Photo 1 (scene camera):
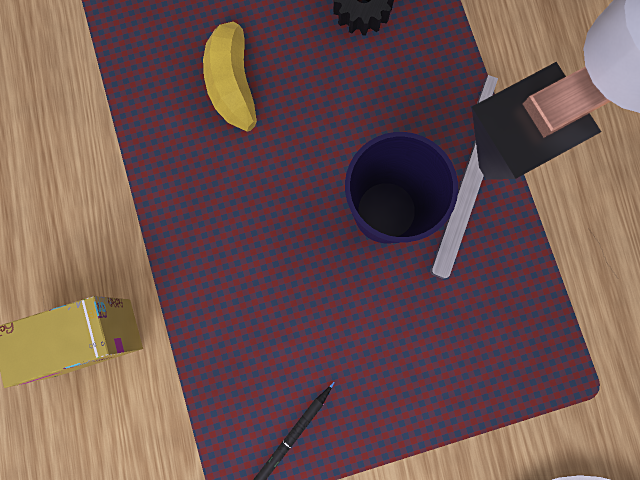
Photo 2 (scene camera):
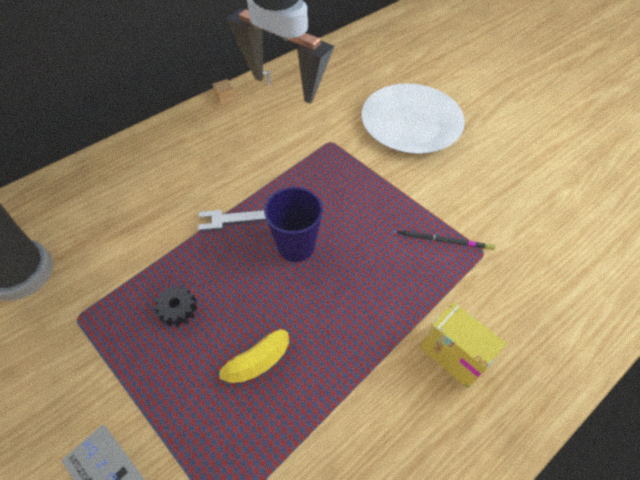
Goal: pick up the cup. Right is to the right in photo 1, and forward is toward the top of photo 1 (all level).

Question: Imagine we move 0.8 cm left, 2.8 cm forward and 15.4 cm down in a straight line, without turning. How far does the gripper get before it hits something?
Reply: All the way
